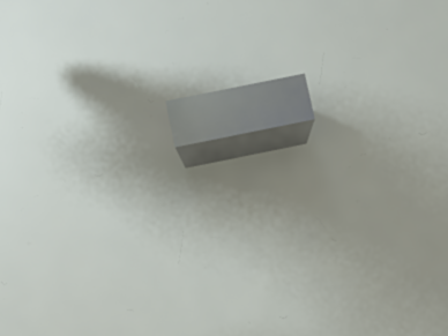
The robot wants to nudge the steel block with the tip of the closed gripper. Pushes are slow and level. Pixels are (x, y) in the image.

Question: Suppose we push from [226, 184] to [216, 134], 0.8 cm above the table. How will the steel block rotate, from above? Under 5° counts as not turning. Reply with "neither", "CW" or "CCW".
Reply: CW
